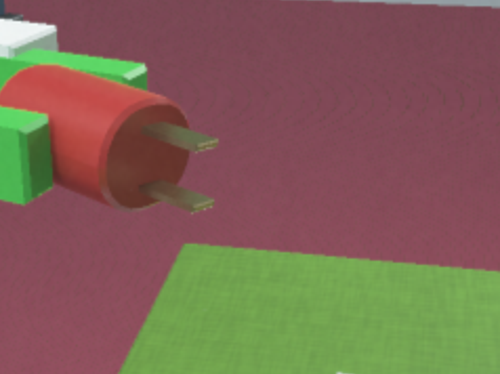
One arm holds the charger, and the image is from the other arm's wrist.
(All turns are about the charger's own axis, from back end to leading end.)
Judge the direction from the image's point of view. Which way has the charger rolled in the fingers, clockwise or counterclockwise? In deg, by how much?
Clockwise, 5 degrees

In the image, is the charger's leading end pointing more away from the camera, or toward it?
Toward
